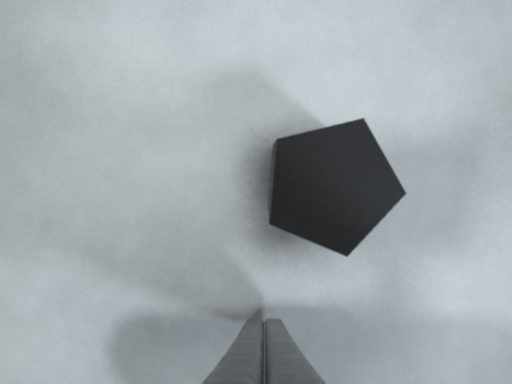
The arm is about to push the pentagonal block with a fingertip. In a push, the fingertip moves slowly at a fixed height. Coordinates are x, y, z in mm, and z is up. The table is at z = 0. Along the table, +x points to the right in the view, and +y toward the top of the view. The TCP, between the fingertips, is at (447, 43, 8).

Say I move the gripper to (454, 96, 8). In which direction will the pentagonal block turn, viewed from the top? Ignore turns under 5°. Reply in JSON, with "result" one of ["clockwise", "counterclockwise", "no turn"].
{"result": "clockwise"}
